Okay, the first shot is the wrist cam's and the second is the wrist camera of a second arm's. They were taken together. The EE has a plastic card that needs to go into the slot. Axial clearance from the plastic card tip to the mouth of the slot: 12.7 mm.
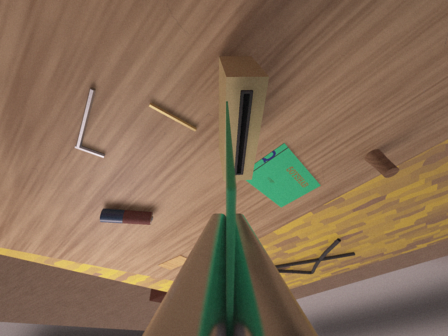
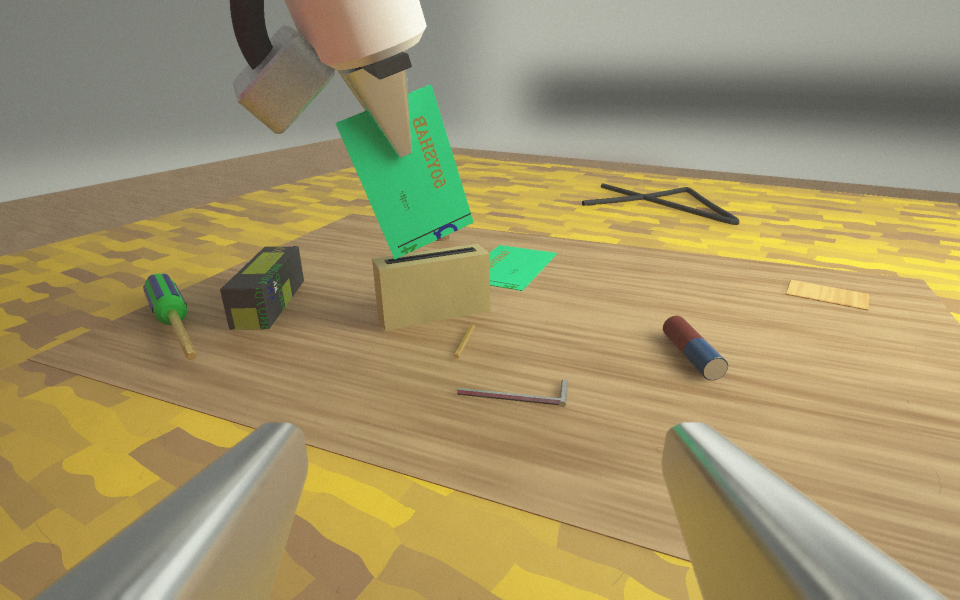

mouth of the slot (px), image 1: (242, 140)
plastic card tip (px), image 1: (226, 152)
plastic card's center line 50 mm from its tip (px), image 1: (227, 205)
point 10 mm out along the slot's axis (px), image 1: (245, 150)
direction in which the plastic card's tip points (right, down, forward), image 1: [0.00, -0.42, 0.91]
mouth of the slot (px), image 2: (431, 254)
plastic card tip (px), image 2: (434, 240)
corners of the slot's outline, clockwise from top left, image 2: (387, 260), (471, 247), (473, 249), (388, 261)
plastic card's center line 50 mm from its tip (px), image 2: (407, 166)
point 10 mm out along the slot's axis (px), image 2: (430, 239)
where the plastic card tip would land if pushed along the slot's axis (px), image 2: (435, 260)
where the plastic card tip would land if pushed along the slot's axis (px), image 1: (224, 139)
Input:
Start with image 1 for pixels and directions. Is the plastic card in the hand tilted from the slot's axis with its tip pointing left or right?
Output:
right
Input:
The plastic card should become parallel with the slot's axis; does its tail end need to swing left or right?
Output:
right
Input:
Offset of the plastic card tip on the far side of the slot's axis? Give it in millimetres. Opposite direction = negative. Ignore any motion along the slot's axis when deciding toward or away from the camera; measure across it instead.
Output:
-3.7
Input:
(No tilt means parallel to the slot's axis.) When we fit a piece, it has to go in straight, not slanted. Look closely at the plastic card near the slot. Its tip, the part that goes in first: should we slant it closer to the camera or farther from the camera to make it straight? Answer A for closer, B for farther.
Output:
A
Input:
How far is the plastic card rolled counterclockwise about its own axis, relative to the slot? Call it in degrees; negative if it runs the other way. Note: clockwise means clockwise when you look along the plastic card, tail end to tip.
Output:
1
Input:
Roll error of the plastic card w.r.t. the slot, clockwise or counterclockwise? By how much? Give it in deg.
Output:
counterclockwise, 1 degree
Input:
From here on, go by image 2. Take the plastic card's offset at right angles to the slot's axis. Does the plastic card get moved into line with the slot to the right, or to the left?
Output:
left
